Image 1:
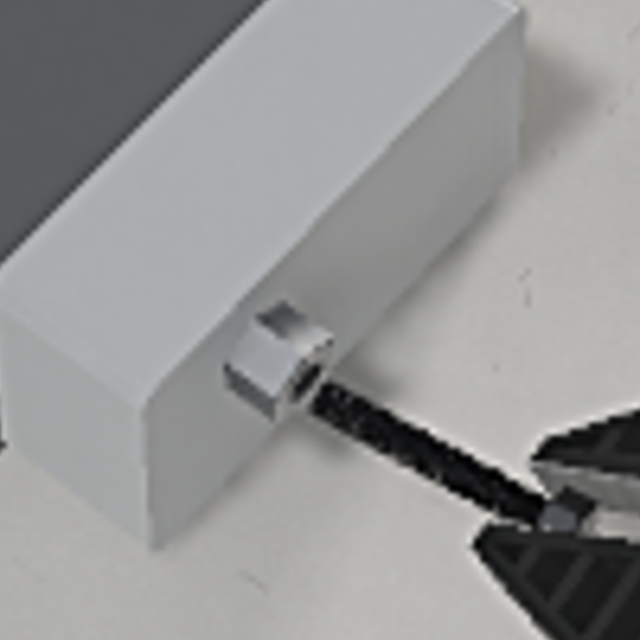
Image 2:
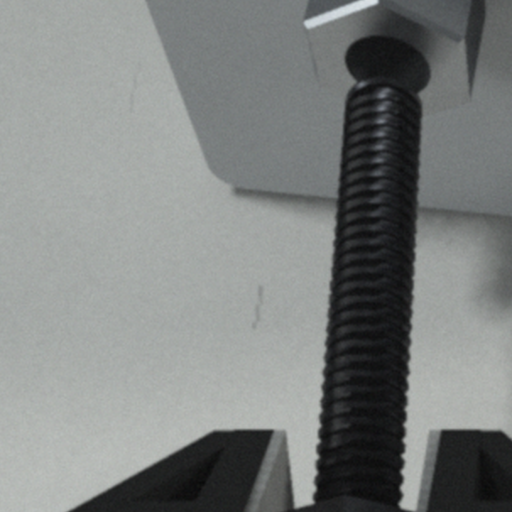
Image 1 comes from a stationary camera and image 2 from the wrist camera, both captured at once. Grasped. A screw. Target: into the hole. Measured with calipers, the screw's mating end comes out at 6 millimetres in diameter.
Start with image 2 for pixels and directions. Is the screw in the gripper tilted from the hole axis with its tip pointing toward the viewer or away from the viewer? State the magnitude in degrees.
4° away

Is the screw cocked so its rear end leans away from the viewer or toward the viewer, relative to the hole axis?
Toward

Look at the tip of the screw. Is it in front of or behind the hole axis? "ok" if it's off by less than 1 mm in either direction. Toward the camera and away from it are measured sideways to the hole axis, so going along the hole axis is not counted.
Behind

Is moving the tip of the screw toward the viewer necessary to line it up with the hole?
Yes

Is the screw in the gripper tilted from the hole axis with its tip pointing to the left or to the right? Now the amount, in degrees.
6° left

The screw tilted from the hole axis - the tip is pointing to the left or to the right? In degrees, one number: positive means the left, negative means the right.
6
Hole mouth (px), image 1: (306, 382)
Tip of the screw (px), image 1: (319, 396)
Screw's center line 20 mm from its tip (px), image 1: (447, 465)
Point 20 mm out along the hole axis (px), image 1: (423, 467)
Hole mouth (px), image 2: (387, 67)
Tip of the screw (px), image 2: (384, 102)
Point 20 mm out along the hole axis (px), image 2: (339, 291)
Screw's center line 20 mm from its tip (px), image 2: (369, 325)
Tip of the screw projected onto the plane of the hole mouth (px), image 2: (389, 79)
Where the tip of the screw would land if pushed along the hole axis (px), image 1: (306, 387)
